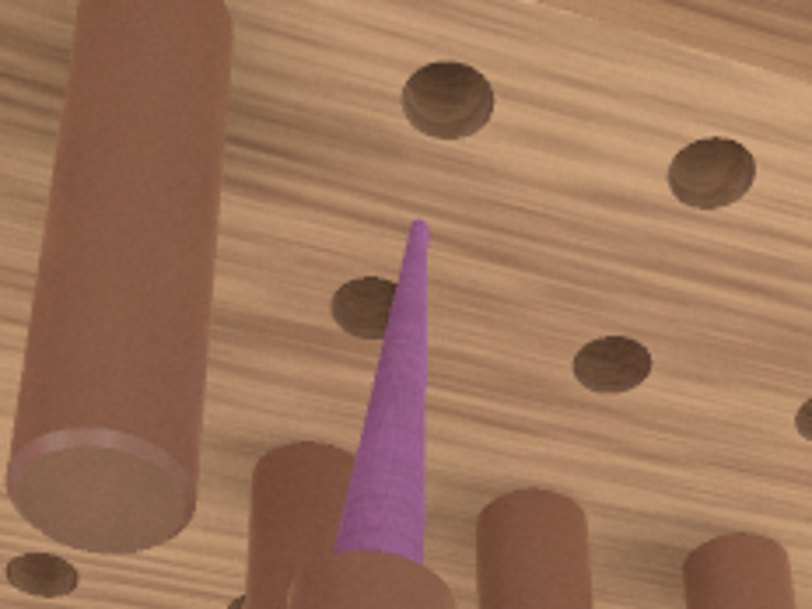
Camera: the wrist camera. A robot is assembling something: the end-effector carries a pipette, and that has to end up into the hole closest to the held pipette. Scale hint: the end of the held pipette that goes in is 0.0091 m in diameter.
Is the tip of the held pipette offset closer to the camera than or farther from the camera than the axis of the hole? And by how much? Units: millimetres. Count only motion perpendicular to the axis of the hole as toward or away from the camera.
7.6 mm farther
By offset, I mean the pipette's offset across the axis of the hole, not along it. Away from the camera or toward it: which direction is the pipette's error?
Away from the camera.
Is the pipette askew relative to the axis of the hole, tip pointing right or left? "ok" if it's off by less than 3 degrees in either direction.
right
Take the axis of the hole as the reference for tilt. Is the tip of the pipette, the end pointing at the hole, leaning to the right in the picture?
Yes
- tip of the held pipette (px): [419, 226]
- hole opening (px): [447, 101]
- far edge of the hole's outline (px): [448, 140]
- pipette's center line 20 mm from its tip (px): [403, 360]
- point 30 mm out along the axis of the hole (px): [451, 298]
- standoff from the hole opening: 10.7 mm
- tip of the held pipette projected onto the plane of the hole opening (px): [419, 159]
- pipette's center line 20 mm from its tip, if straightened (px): [420, 361]
